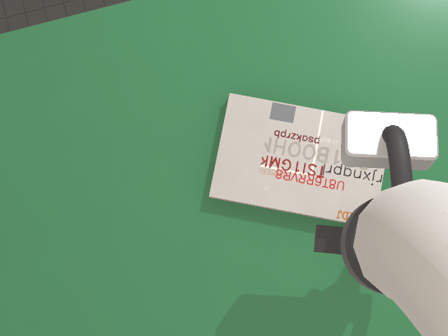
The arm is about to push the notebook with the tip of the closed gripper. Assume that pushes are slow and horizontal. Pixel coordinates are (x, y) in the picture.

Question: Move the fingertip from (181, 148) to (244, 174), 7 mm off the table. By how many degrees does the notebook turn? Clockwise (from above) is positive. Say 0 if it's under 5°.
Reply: -9
